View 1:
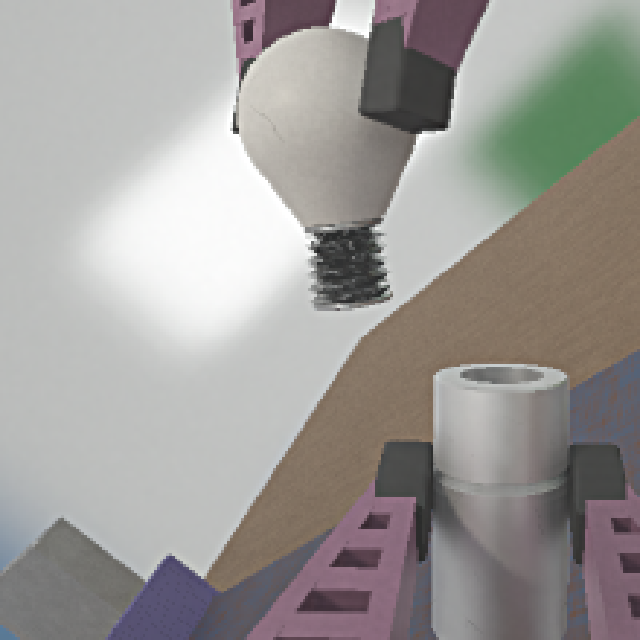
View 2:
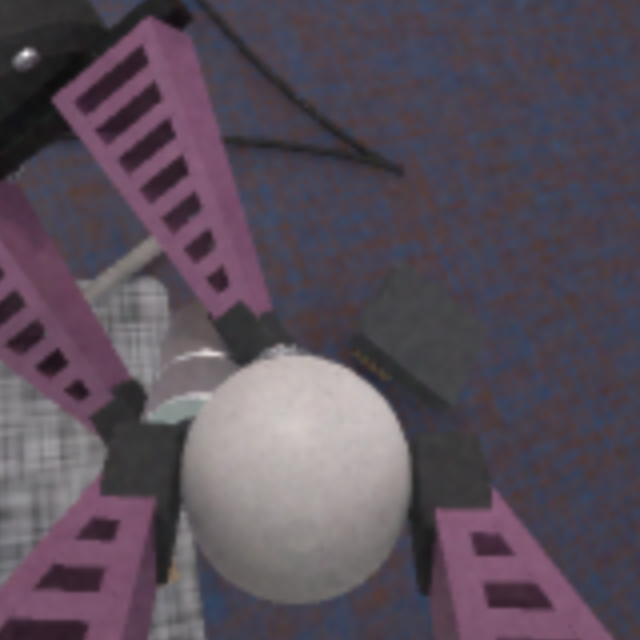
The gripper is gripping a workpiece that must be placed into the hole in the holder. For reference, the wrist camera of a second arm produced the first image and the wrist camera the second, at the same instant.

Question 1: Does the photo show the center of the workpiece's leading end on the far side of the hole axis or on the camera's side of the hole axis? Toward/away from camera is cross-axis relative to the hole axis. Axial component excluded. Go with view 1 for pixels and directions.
Camera's side

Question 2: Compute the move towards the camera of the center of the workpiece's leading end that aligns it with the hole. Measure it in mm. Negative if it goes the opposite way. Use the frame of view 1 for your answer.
-3.6

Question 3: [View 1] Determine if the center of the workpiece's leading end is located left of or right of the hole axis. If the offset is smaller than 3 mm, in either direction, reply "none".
Left

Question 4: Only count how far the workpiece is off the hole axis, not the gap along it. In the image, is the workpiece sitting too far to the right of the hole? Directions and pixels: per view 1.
No

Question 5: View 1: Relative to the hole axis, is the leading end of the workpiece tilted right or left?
Right

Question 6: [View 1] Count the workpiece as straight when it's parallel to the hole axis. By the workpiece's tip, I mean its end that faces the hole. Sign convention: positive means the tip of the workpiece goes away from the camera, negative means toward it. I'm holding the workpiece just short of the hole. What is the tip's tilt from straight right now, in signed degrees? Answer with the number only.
4

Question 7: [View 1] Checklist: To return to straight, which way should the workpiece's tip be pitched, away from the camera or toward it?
The tip should be pitched 4° toward the camera.
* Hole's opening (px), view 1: (501, 374)
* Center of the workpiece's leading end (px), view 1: (353, 302)
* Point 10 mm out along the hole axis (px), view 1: (502, 318)
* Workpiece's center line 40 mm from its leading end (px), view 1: (324, 67)
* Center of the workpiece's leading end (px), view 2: (285, 384)
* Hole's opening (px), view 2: (199, 454)
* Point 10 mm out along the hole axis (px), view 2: (194, 487)
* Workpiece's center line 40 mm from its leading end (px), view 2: (299, 507)
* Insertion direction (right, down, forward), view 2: [0.00, -0.23, 0.97]
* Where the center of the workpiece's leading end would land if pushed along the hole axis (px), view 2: (285, 347)
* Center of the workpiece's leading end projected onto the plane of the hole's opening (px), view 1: (351, 380)

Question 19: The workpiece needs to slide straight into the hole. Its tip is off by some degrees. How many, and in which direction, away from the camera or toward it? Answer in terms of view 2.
9 degrees, away from the camera.

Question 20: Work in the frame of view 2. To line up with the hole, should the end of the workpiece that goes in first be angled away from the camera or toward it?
toward
